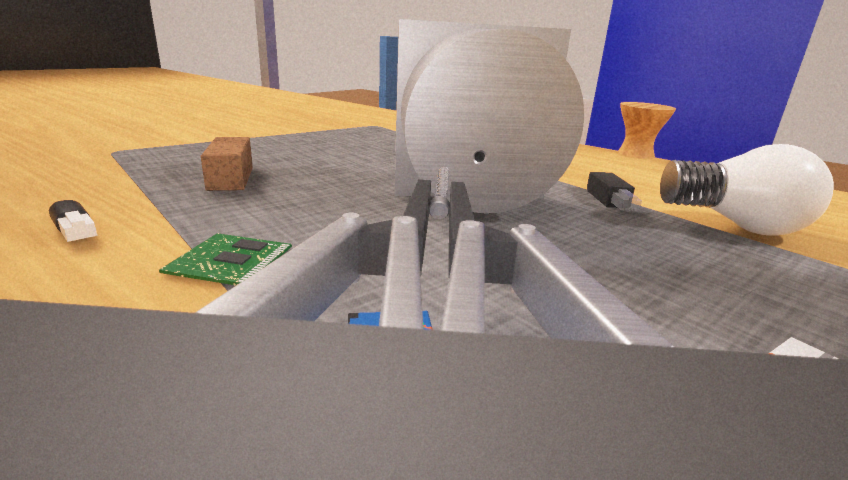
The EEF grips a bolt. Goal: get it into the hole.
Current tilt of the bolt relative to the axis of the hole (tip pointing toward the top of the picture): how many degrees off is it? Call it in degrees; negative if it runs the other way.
6
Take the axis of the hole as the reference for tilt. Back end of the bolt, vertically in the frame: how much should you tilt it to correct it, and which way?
6°, up
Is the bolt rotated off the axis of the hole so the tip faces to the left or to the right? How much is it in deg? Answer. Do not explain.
10° right
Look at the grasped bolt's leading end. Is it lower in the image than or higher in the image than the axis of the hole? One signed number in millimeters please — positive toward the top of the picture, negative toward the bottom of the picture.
5
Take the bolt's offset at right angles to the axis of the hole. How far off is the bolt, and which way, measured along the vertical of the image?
5 mm toward the top
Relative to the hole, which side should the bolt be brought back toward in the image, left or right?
Right
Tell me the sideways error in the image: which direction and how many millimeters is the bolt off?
Left, 25 mm
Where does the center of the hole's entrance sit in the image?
(479, 157)
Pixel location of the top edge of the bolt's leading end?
(444, 166)
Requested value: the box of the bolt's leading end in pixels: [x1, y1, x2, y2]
[438, 166, 449, 176]
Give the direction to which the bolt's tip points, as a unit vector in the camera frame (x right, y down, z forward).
[0.09, -0.51, 0.85]
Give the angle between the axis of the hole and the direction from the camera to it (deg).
19
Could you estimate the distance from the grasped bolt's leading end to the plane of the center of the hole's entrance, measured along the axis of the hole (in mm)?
42
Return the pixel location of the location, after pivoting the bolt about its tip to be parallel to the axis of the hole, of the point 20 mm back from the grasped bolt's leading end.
(450, 185)
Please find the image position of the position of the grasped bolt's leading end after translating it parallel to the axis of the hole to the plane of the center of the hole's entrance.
(433, 149)
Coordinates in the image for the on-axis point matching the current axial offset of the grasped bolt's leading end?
(498, 180)
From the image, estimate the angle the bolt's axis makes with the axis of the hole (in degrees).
12
